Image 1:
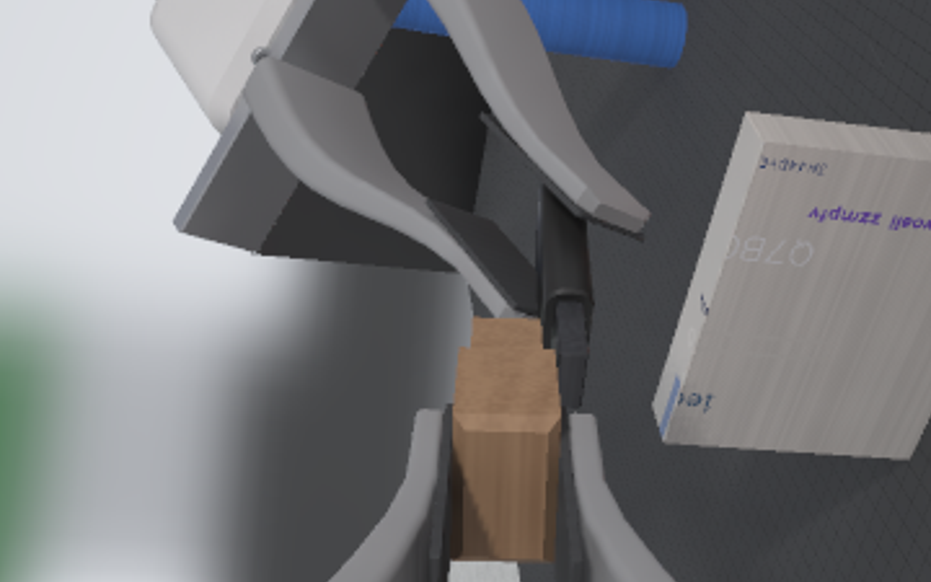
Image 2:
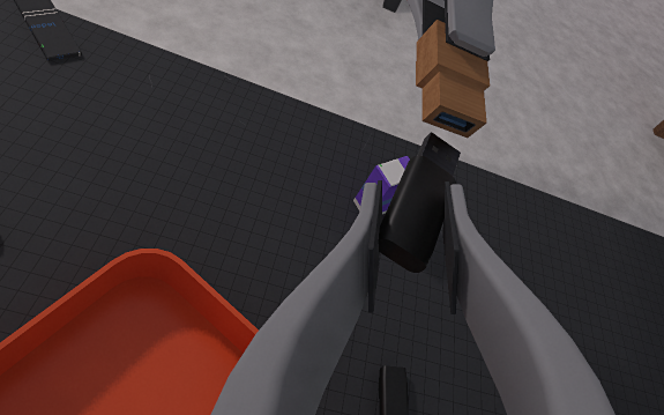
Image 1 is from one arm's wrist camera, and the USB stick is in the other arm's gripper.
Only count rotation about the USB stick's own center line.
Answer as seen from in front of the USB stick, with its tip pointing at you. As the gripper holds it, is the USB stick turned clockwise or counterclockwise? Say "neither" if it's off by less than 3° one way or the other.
Counterclockwise

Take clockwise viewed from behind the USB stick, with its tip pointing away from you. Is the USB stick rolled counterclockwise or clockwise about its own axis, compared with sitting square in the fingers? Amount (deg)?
30.8° clockwise

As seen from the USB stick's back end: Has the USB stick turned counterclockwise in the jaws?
No
